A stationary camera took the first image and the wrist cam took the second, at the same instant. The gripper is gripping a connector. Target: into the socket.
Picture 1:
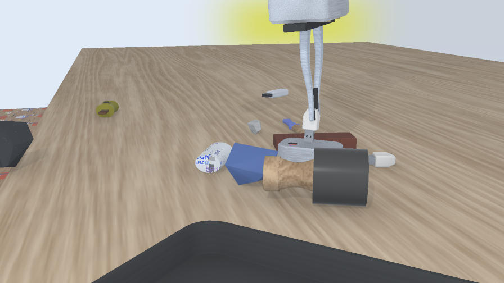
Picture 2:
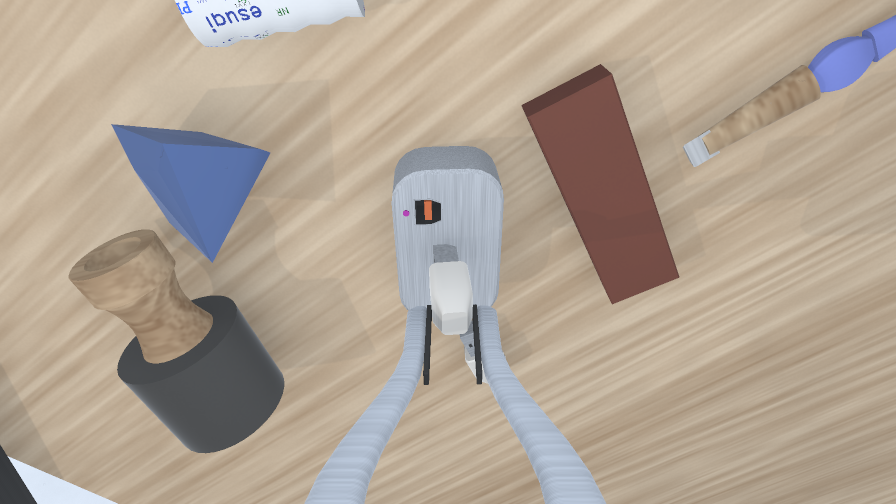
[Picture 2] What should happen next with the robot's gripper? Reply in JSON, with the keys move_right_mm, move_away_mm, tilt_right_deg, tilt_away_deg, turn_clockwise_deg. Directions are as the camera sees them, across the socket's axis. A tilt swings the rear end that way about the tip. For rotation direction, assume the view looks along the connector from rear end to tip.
{"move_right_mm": -4.5, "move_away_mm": -14.2, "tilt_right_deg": -3, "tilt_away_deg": -4, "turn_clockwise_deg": 0}
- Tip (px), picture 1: [309, 141]
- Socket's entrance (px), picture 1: [292, 143]
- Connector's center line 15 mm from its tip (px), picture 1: [310, 125]
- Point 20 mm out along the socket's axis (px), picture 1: [293, 122]
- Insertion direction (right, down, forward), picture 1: [0.00, 0.96, 0.27]
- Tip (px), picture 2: [444, 253]
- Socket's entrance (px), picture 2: [428, 212]
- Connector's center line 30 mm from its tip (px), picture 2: [454, 322]
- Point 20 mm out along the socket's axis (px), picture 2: [429, 249]
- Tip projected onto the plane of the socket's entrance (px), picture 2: [444, 250]
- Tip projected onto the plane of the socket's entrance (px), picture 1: [309, 143]
